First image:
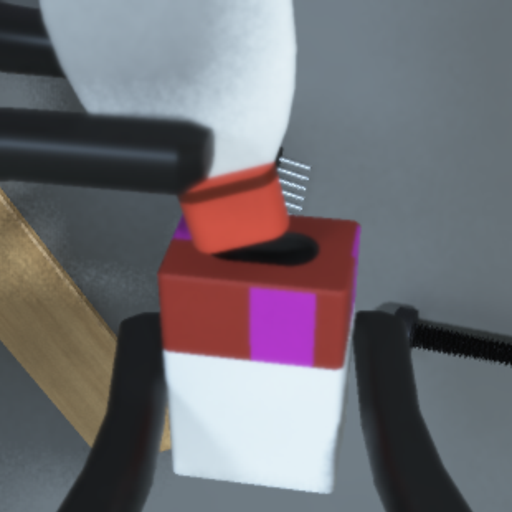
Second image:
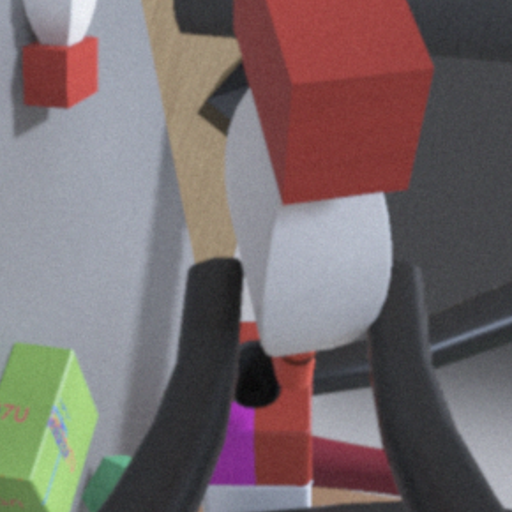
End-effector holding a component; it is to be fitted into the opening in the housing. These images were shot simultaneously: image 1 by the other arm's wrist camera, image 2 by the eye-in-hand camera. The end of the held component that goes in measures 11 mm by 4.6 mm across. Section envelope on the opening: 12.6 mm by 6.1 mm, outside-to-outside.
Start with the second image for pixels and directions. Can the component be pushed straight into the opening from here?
No. Swing the component's tail end 3 degrees left and 13 degrees away from the camera, pivoting on its leading end. Turn it 13 degrees clockwise, as seen from its tail end. Move the component 0.0046 m left and 0.0017 m away from the camera. Then slide it straight in.

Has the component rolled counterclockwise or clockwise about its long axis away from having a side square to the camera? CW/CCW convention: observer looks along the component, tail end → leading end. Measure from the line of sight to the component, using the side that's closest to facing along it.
Counterclockwise

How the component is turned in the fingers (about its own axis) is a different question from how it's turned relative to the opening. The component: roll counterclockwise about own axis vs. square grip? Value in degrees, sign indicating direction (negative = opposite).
13
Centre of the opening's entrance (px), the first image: (261, 246)
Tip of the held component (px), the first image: (241, 234)
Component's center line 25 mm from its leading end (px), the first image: (179, 20)
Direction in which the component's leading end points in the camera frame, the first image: [0.24, 0.71, 0.66]
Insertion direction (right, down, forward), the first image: [0.01, 0.74, 0.67]
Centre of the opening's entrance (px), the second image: (256, 373)
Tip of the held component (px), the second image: (288, 358)
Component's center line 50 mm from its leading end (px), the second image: (318, 82)
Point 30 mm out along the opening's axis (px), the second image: (249, 197)
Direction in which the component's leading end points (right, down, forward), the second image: [-0.03, 0.57, 0.82]
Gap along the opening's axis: 0.0044 m
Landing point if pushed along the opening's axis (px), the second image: (289, 381)
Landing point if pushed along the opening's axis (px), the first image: (242, 267)
